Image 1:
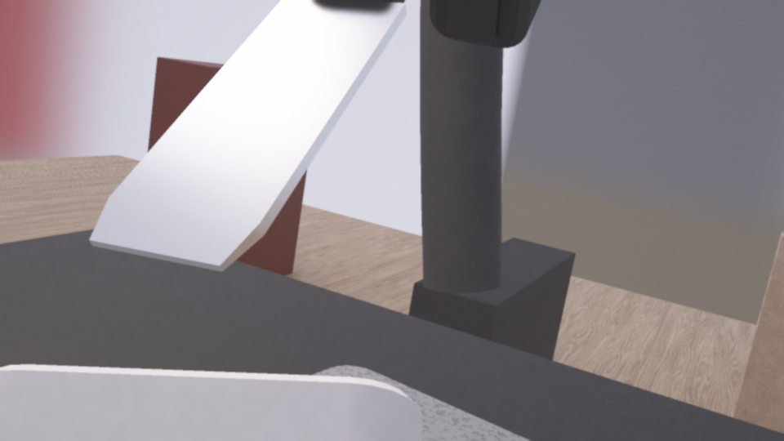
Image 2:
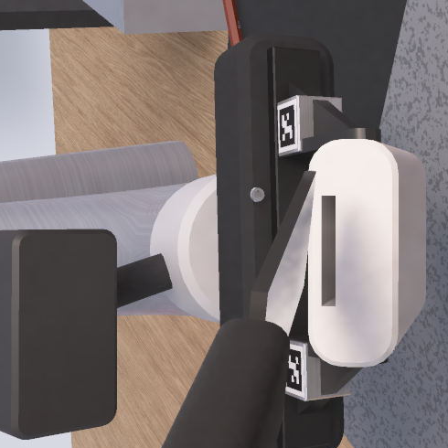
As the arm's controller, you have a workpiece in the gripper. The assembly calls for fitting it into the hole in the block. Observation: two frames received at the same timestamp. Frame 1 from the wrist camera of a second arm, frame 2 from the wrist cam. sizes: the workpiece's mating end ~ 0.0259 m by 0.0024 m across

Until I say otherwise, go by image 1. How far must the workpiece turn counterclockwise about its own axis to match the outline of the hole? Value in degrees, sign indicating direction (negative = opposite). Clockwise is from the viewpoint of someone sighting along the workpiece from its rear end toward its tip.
+9
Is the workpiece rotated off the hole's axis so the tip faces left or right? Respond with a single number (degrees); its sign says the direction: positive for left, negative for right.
+18
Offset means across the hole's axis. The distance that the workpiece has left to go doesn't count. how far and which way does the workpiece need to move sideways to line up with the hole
9 mm right
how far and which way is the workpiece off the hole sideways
9 mm left
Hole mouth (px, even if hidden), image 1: x=190, y=385
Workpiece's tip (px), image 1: x=153, y=255
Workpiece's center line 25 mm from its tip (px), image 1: x=239, y=142
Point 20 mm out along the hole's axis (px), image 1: x=220, y=251
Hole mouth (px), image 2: x=328, y=251
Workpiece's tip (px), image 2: x=308, y=217
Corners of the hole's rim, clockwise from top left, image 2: x=321, y=195, x=335, y=195, x=335, y=306, x=321, y=306
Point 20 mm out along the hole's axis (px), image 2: x=309, y=258
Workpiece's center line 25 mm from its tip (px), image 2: x=293, y=260
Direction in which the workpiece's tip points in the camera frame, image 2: [0.00, -0.32, 0.95]
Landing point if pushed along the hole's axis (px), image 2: x=326, y=214
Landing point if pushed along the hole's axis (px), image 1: x=116, y=380
